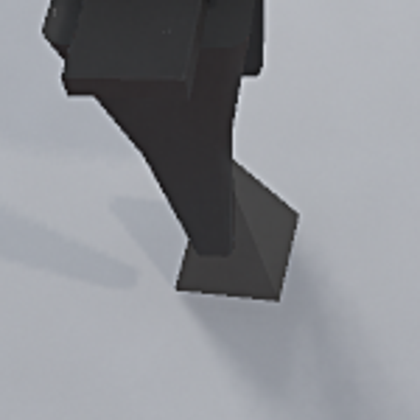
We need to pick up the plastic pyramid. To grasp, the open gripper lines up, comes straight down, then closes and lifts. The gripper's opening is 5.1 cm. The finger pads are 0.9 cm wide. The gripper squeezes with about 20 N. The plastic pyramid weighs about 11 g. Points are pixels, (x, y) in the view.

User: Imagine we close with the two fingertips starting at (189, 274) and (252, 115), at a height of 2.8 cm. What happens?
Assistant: It's held firmly, and lifts cleanly.
